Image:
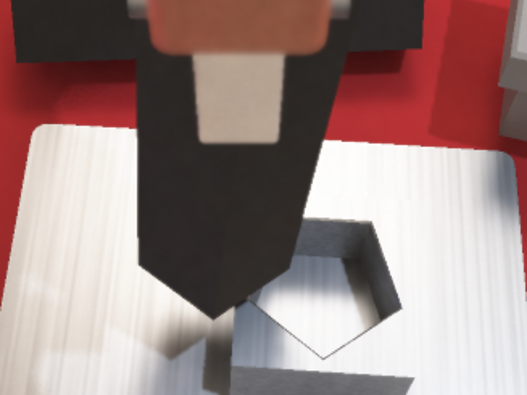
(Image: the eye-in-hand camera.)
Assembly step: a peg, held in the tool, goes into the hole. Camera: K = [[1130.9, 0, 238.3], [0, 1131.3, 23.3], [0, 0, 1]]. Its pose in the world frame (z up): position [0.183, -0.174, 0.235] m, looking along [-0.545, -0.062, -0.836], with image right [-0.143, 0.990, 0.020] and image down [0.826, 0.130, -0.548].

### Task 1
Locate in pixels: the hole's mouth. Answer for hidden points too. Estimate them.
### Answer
[324, 279]

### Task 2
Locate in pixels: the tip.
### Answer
[214, 243]

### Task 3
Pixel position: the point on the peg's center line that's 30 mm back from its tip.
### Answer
[223, 168]

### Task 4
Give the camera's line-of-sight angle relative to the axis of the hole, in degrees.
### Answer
21 deg

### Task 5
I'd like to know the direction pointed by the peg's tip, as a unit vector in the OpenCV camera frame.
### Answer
[-0.07, 0.57, 0.82]

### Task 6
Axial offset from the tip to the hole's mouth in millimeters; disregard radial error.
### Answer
10.5 mm

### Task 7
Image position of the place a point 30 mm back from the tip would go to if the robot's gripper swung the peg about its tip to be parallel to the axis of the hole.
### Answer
[214, 173]

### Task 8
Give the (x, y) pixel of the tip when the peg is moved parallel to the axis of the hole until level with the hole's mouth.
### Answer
[214, 264]

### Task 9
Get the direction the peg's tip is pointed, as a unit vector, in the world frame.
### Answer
[0.04, -0.04, -1.00]

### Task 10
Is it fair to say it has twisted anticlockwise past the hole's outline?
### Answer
Yes

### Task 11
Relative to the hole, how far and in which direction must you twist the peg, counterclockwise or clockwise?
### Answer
Twist it 3° clockwise.

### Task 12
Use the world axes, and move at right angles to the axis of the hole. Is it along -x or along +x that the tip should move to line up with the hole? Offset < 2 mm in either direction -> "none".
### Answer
none

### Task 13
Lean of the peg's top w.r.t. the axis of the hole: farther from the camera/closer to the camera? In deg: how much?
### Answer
farther, 2 deg

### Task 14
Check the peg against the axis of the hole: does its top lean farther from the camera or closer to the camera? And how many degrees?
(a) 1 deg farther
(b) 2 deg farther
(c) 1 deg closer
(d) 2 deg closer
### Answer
b

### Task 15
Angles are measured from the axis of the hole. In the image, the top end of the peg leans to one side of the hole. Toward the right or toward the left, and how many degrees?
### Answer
Toward the right, 3°

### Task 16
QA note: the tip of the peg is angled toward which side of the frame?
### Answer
Left

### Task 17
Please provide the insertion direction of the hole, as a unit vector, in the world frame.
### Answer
[0.00, 0.00, -1.00]

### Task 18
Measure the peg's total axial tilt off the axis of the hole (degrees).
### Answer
3 deg
